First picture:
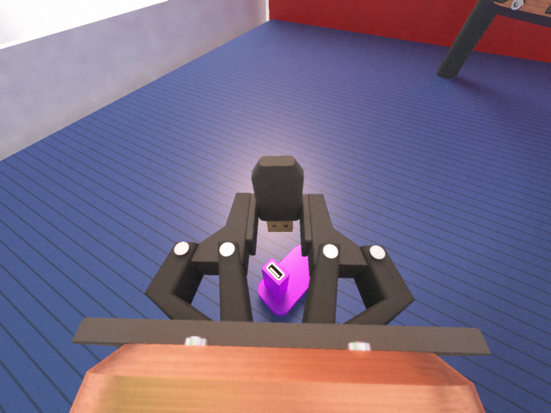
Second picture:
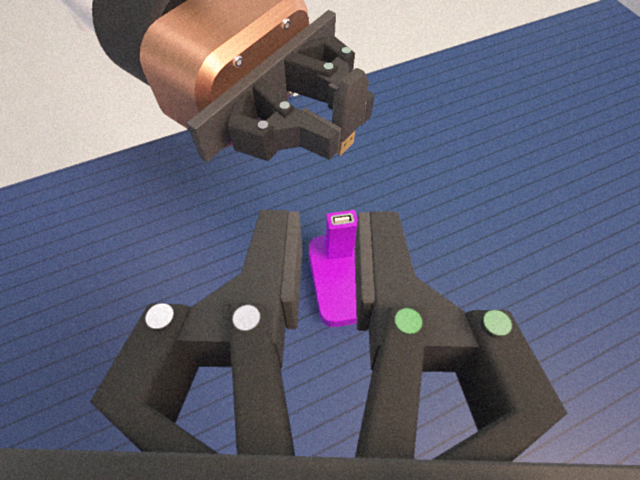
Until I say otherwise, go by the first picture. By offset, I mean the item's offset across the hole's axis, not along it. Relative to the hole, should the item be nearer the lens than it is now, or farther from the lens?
Farther
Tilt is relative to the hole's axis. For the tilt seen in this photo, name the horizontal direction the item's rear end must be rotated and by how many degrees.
Right, 2°
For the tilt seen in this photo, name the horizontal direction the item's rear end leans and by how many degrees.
Left, 2°
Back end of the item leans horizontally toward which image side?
Left
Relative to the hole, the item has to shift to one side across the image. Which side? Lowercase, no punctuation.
left
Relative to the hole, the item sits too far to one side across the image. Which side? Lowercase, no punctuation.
right
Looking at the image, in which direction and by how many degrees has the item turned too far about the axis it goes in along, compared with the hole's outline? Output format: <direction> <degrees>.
counterclockwise 43
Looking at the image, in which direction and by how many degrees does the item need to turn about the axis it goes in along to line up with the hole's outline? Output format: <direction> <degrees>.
clockwise 43
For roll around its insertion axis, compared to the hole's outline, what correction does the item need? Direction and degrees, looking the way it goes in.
Clockwise 43°
